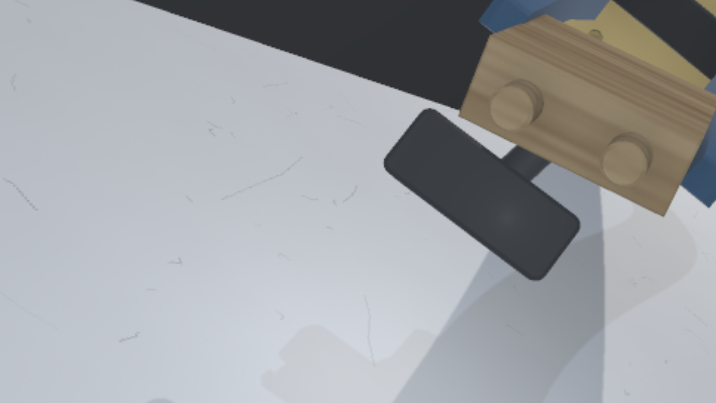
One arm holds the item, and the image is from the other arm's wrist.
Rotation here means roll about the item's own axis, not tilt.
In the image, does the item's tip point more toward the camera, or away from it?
Toward
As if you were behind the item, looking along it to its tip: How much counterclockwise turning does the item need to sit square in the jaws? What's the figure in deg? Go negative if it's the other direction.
14.2
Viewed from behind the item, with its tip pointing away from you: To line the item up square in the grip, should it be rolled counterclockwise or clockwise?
Counterclockwise
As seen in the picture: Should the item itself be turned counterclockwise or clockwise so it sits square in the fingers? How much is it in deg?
Clockwise, 14.2°
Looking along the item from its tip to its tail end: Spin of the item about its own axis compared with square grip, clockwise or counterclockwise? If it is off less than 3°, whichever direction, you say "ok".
Counterclockwise
